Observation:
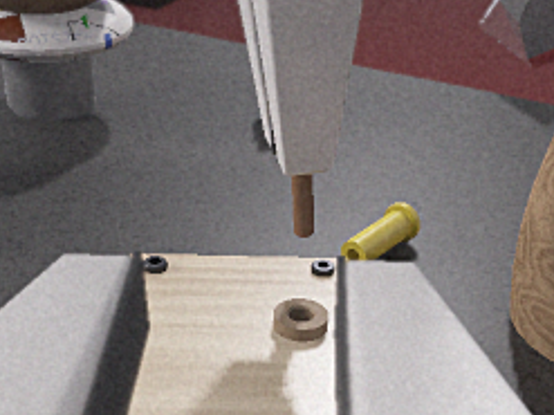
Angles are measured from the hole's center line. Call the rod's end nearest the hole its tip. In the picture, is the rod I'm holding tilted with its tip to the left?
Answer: No
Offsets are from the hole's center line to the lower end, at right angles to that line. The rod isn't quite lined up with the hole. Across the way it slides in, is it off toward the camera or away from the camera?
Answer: away
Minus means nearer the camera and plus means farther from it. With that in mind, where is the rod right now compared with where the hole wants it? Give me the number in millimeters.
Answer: +13.7 mm
